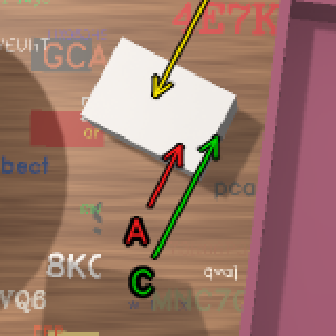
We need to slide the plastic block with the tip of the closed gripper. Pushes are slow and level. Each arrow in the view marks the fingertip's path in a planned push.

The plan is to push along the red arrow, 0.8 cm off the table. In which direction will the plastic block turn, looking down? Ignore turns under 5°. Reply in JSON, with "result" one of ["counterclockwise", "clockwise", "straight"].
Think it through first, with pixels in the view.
The push goes from (150, 205) to (180, 146).
In the view, it goes mostly up.
The center of mass is at (162, 111).
The push's line passes right of the center of mass.
Pushing up, right of the center of mass, turns it counterclockwise.
Answer: {"result": "counterclockwise"}
